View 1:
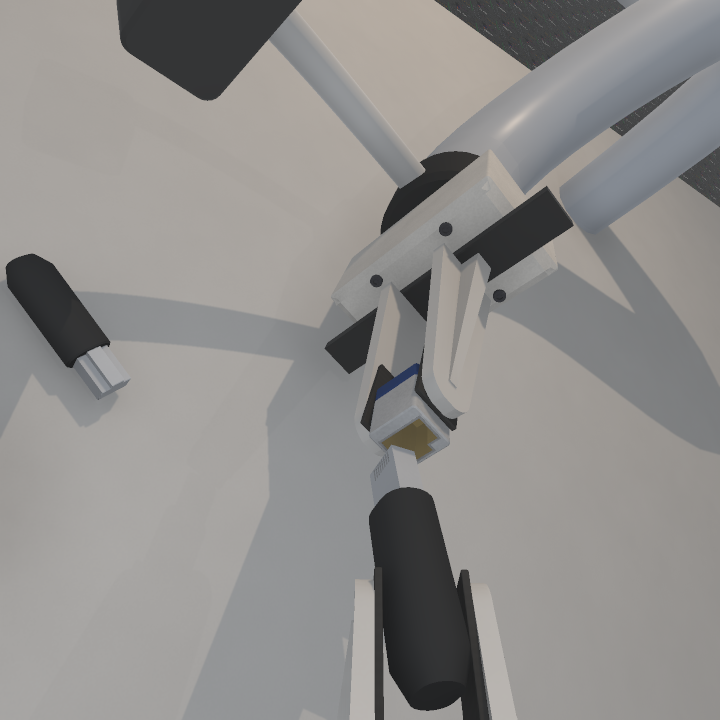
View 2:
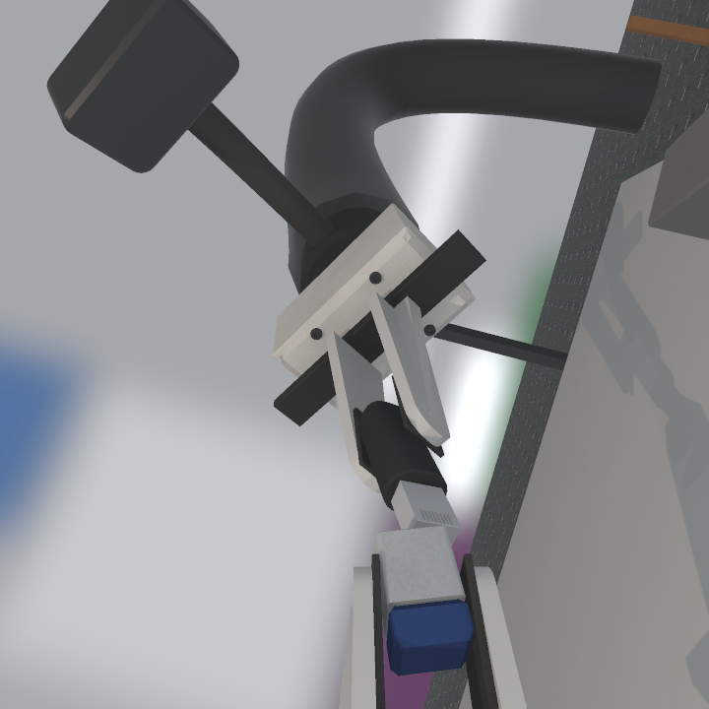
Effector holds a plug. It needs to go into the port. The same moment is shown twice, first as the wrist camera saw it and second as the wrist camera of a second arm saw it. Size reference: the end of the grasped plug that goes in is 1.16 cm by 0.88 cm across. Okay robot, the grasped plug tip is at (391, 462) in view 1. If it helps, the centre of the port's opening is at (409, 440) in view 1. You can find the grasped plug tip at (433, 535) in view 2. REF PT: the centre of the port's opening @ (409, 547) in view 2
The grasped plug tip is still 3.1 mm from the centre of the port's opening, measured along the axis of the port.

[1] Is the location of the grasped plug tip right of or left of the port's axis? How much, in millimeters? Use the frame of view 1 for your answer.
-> left, 3.9 mm
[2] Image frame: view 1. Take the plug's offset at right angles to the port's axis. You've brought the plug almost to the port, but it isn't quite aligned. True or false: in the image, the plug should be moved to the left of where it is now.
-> False
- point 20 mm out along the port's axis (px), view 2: (394, 476)
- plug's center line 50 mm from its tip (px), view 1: (430, 661)
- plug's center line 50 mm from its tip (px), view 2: (385, 423)
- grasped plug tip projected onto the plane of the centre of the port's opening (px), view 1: (392, 455)
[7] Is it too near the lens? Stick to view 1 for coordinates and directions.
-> No
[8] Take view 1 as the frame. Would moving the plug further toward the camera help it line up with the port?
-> Yes
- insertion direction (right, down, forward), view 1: [0.12, -0.47, 0.88]
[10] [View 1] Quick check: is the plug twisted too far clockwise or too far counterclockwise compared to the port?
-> counterclockwise
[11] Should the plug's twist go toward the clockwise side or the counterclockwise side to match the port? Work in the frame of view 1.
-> clockwise
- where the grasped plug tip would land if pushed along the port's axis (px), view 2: (437, 546)
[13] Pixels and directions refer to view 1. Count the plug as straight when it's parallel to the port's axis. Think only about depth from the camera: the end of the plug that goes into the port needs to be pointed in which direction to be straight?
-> Away from the camera
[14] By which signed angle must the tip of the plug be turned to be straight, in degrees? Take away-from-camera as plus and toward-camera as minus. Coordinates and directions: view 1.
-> +8°
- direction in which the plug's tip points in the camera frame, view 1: [-0.10, -0.59, 0.80]
